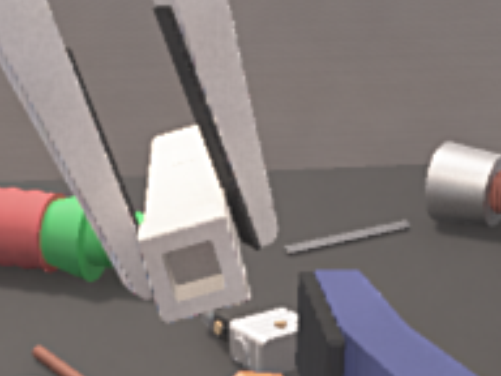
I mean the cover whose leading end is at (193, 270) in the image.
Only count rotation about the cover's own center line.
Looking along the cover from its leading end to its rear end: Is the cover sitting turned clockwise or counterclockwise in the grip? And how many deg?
Clockwise, 4.0°
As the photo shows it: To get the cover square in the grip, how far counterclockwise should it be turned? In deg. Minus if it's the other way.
4.0
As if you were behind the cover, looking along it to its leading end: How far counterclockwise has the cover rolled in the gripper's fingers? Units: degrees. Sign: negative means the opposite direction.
4.0
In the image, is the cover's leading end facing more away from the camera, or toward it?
Toward
